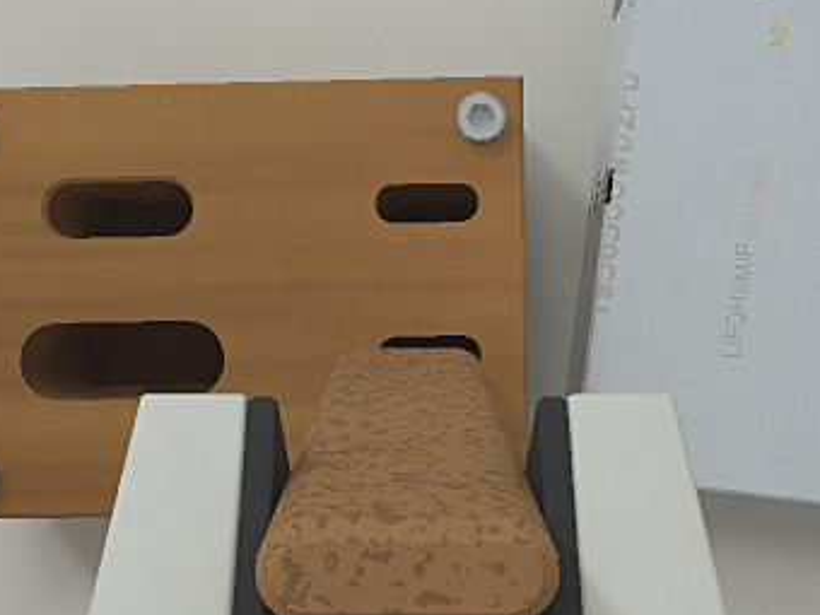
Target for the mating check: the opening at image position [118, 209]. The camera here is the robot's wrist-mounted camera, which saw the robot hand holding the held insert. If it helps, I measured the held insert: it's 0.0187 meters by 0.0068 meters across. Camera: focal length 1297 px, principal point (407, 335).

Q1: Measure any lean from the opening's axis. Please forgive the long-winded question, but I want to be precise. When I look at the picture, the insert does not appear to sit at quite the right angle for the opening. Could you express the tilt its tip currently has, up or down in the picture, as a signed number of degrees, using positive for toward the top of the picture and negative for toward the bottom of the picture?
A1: +5°
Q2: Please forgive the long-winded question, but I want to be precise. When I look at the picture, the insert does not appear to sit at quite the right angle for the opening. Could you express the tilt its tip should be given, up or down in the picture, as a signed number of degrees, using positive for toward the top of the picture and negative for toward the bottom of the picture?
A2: -5°
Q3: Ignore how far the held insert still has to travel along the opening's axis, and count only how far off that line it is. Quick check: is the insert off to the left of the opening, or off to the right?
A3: It's off to the right.
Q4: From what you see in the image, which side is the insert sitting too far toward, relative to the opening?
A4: The right
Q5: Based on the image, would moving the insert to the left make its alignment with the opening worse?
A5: No
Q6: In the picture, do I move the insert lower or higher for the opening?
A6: Move it higher in the picture.
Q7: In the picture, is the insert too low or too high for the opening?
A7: It's too low in the picture.
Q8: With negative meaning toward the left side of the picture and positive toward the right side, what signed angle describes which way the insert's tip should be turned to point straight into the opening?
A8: +2°
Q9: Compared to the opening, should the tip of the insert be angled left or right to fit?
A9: Right.
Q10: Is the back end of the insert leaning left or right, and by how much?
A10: Right, 2°
